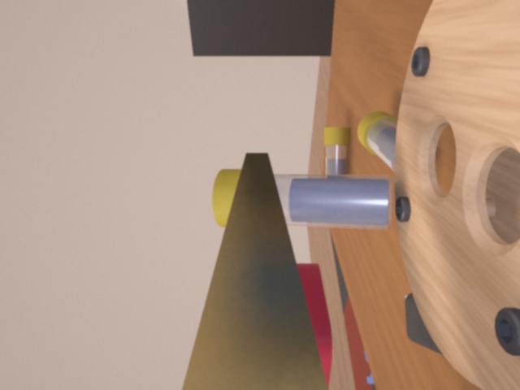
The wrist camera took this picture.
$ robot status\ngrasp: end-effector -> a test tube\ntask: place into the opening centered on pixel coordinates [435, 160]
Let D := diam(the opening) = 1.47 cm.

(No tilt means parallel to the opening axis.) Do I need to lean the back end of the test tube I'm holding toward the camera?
Yes.

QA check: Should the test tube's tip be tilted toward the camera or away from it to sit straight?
The tip should be tilted 17° away from the camera.

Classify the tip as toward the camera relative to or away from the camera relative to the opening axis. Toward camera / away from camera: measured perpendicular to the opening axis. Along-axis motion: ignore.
Away

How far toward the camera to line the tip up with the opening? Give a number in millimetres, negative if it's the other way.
21

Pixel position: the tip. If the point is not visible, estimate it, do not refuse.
[392, 202]

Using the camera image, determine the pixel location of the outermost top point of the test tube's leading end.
[392, 177]

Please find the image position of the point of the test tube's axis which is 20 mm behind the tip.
[311, 200]

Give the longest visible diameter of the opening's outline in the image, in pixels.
75

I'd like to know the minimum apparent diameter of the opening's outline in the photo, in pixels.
31

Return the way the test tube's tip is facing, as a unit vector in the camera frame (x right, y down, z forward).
[0.96, 0.02, -0.29]

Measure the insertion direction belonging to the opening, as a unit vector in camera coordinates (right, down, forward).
[1.00, 0.00, 0.00]

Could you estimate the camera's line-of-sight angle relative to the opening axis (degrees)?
67

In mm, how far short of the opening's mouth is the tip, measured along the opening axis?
2 mm

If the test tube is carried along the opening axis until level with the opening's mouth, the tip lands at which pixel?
[399, 202]

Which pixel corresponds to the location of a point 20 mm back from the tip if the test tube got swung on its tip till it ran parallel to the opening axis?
[311, 202]

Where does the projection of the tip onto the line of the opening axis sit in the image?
[425, 160]
